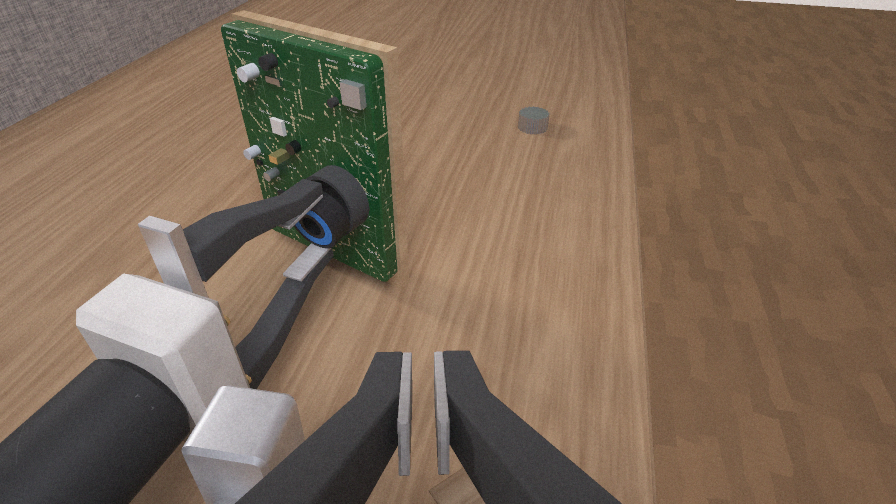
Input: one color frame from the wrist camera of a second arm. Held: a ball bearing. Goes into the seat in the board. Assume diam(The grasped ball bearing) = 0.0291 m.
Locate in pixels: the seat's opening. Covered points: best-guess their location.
(326, 207)
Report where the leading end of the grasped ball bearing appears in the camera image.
(326, 212)
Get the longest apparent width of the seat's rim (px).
58 px
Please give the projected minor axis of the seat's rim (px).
32 px
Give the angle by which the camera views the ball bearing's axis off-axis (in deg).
59.1°
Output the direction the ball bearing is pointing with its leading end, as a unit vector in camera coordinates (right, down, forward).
[0.48, -0.65, 0.59]
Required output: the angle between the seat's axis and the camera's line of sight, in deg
56.2°
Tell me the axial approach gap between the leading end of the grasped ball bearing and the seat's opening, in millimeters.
4 mm
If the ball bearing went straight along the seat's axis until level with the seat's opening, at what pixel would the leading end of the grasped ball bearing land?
(331, 208)
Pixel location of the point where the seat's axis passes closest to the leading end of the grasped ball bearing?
(321, 210)
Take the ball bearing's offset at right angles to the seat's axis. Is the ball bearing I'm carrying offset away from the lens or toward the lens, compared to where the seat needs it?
It's offset toward the lens.
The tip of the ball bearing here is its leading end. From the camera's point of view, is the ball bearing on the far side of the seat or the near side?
The near side
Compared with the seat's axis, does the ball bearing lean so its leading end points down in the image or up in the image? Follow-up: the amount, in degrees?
Up, 8.5°
